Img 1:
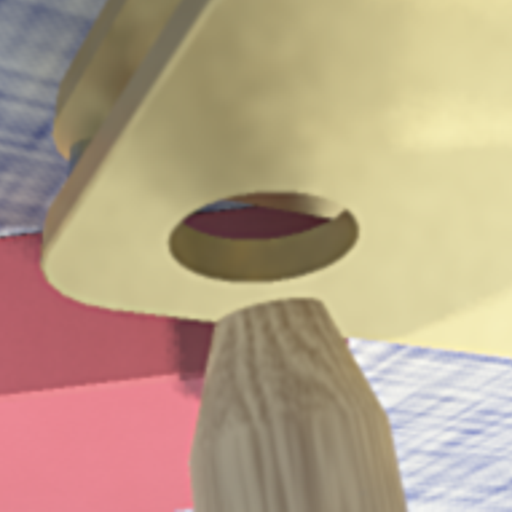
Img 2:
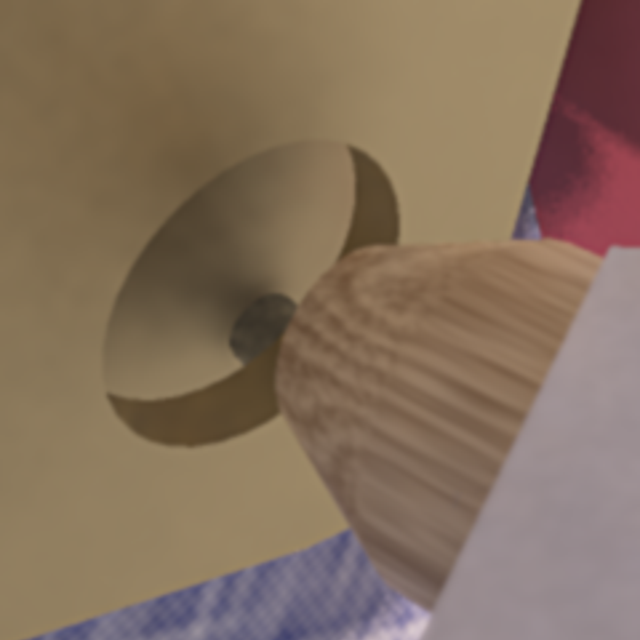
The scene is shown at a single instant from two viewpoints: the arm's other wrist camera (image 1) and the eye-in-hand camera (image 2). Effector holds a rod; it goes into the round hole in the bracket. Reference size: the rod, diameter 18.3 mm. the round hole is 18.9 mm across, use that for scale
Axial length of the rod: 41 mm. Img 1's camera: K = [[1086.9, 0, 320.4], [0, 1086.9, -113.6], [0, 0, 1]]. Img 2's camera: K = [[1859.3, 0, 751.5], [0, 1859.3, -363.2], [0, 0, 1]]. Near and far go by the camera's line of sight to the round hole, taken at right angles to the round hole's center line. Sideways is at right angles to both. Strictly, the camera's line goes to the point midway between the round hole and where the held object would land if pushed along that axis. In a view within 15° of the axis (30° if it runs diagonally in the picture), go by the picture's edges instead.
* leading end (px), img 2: (351, 340)
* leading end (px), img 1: (270, 315)
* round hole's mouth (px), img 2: (260, 293)
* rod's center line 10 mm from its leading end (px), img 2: (483, 410)
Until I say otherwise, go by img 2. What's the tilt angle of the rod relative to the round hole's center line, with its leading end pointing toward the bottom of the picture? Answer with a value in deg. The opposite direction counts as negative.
11
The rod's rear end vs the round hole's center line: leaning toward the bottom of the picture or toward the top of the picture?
up
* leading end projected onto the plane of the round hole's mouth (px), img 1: (266, 247)
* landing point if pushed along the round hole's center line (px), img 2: (284, 276)
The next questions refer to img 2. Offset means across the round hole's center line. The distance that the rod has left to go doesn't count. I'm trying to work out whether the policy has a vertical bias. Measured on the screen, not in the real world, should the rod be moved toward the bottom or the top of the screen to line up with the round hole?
Bottom
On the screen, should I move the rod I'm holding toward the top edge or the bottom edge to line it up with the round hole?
bottom
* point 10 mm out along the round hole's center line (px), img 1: (270, 341)
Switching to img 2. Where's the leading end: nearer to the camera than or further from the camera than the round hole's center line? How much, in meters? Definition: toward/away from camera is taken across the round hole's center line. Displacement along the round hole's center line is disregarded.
further, 0.001 m
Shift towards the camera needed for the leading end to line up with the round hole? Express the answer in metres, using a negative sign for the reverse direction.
0.001
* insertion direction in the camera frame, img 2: [-0.70, -0.29, 0.65]
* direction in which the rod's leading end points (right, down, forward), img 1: [-0.19, -0.81, 0.56]
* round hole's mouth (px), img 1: (264, 240)
